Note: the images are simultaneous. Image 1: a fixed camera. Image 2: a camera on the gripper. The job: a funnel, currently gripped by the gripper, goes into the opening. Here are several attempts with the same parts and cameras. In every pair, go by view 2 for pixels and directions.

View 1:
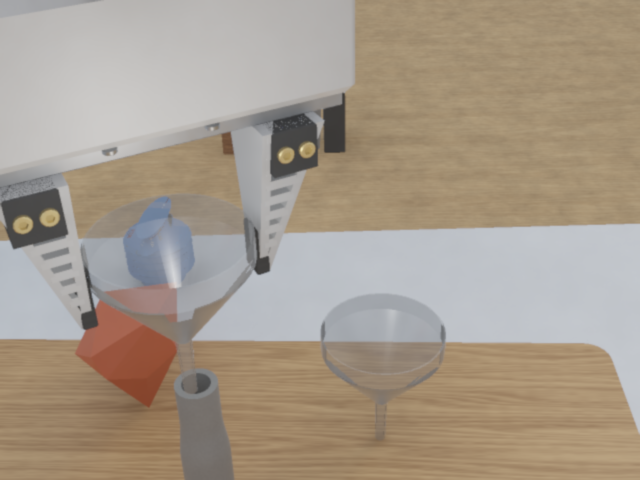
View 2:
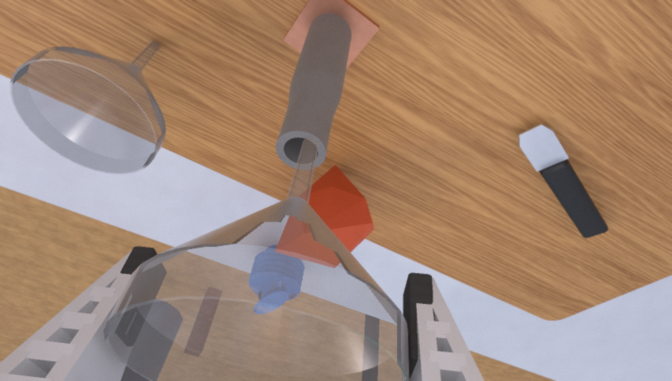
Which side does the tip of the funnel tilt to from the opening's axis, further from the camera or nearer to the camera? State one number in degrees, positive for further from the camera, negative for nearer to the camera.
0

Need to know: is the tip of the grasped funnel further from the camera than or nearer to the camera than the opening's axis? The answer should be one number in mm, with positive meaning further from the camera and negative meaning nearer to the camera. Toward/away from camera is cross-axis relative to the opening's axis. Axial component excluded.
-10

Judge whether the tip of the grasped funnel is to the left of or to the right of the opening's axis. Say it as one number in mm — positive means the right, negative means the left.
3
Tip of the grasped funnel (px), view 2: (310, 143)

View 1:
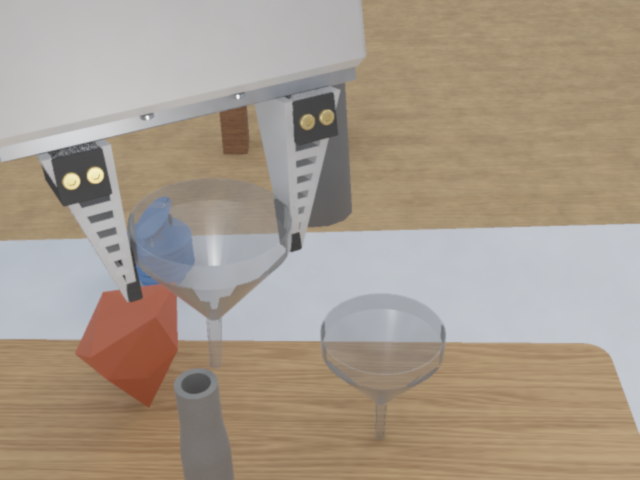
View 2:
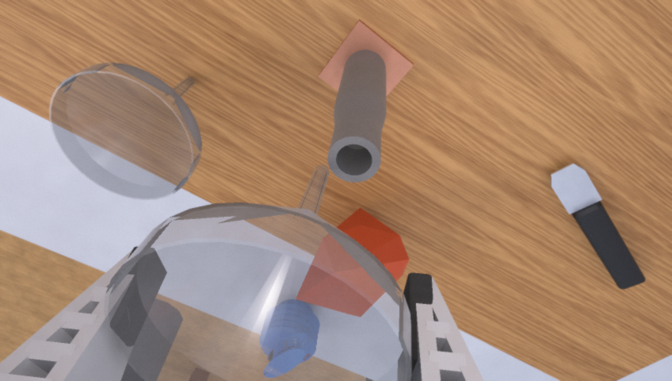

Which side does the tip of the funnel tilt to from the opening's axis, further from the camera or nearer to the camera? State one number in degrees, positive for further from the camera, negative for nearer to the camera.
1

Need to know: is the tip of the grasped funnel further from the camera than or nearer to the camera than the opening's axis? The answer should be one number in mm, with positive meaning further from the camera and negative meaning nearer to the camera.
5

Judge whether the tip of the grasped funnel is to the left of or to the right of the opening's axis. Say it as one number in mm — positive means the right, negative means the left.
-10
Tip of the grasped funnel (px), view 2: (322, 171)

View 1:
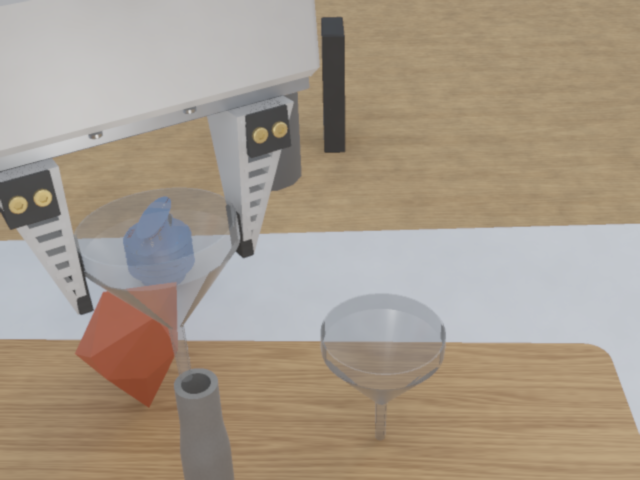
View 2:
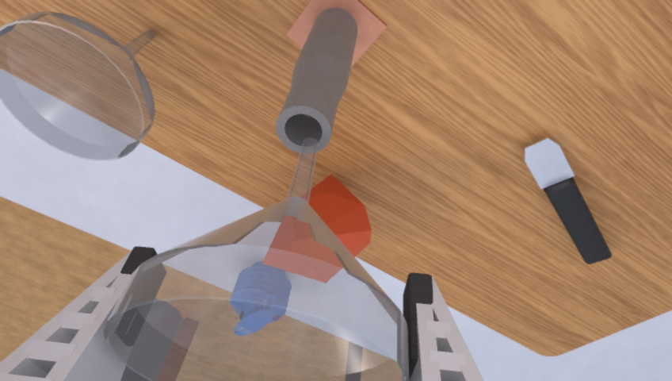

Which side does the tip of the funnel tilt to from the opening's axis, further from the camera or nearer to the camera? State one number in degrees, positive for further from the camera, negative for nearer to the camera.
-5

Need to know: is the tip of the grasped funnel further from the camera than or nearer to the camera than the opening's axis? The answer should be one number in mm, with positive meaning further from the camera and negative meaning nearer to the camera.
3

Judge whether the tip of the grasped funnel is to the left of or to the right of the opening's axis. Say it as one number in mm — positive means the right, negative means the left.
4
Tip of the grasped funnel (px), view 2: (310, 143)

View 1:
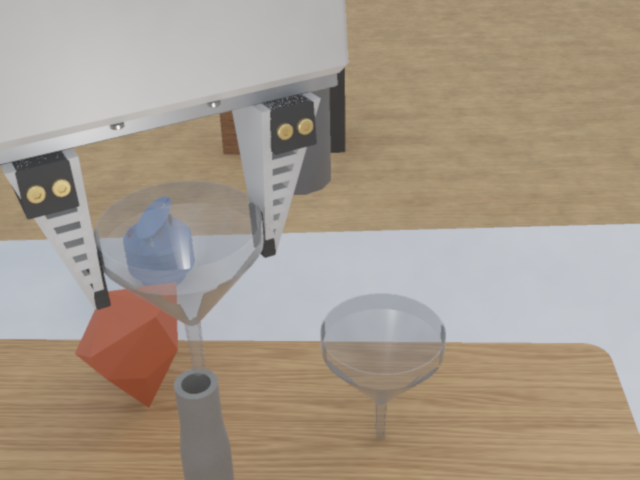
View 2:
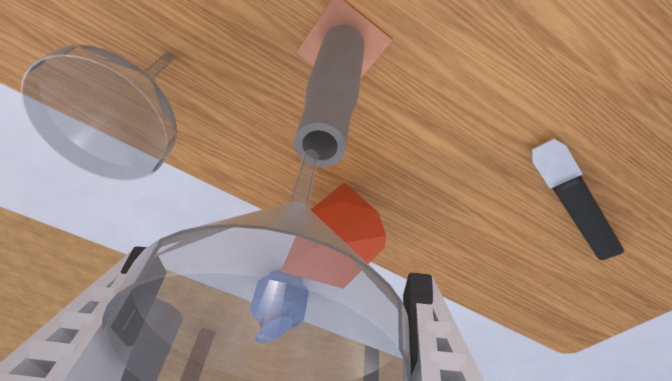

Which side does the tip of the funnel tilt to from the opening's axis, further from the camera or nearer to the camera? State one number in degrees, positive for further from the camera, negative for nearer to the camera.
0

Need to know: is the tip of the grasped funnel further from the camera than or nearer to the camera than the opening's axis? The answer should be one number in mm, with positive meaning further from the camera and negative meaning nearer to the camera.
1

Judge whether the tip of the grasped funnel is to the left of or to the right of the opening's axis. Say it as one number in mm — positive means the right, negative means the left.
-2
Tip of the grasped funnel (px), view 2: (311, 155)
